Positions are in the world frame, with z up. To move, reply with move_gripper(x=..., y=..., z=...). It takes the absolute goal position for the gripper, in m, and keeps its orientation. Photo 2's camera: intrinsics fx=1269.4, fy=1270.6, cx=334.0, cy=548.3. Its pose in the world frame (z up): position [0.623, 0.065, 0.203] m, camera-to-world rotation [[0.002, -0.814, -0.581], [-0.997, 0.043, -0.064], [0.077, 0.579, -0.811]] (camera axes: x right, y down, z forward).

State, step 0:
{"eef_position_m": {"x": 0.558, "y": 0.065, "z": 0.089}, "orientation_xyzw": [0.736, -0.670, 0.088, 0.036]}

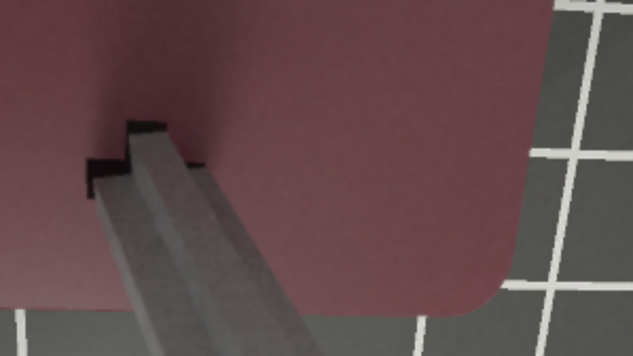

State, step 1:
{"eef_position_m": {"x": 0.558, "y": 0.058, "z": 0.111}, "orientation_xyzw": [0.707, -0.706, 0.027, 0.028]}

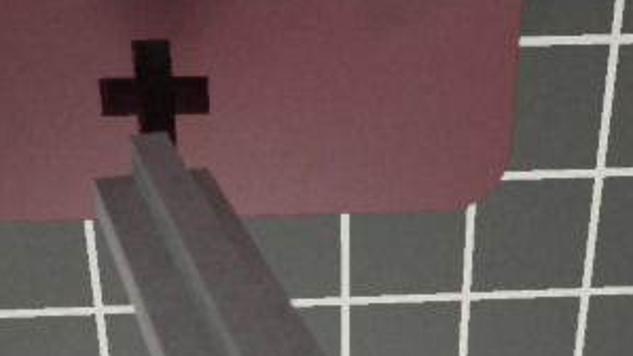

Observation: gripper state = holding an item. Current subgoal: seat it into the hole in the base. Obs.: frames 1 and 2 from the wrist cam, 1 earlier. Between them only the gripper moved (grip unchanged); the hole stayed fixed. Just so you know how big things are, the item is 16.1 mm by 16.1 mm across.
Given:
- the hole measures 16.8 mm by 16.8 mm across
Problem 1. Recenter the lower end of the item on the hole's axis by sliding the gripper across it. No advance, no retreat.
move_gripper(x=0.563, y=0.058, z=0.111)
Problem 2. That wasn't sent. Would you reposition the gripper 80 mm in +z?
move_gripper(x=0.558, y=0.058, z=0.191)
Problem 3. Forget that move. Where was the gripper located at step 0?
{"x": 0.558, "y": 0.065, "z": 0.089}
